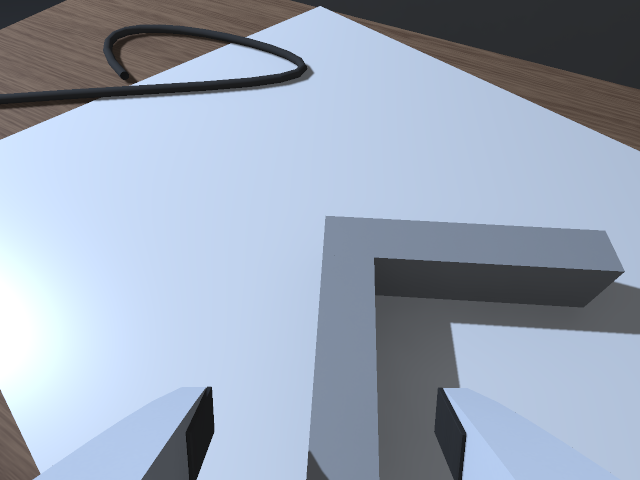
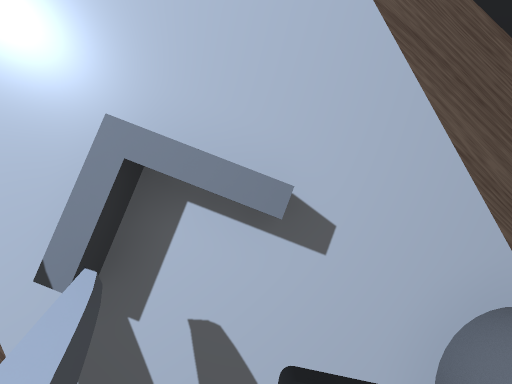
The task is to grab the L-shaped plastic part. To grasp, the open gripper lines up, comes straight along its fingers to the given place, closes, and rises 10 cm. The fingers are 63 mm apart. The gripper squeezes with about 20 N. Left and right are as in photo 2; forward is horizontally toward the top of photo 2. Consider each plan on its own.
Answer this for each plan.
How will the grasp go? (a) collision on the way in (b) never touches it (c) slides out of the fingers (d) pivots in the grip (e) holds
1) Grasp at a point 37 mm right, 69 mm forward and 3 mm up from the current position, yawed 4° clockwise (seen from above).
b
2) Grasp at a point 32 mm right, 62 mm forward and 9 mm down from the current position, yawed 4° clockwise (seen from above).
b
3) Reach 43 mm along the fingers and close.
e
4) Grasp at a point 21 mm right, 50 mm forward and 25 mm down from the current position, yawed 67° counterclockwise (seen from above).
a
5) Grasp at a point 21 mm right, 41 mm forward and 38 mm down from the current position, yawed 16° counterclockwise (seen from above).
e
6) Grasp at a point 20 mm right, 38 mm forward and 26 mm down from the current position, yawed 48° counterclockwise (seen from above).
a
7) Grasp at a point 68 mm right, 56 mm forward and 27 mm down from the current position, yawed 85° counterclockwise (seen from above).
e
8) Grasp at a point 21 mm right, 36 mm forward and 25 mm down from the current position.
e
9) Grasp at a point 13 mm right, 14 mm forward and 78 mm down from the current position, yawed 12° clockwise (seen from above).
a
